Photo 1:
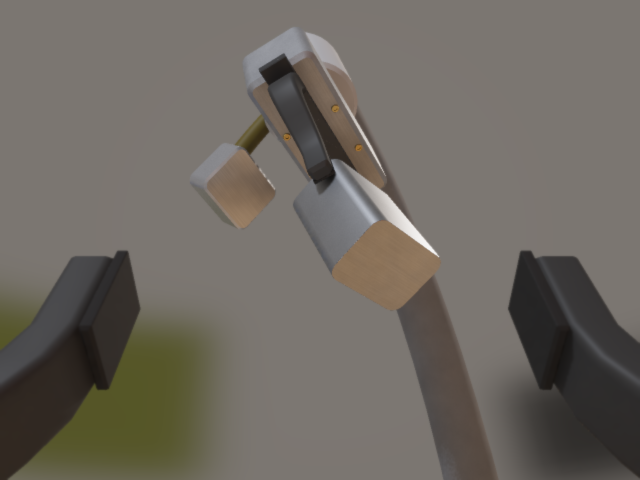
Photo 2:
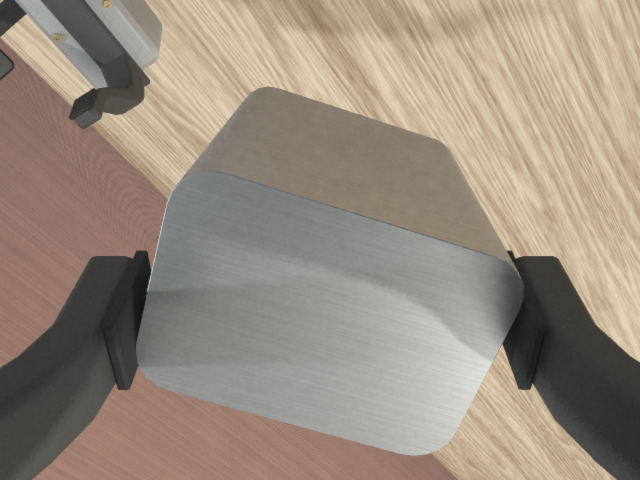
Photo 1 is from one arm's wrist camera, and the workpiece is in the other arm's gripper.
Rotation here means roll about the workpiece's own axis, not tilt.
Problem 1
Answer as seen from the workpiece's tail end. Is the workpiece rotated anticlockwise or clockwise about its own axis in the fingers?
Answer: clockwise
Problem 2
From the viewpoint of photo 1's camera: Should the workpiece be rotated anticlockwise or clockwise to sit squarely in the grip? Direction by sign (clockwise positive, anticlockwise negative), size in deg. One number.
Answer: 18
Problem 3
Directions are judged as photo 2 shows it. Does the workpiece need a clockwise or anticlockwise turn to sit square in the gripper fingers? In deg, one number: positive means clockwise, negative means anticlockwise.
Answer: -18
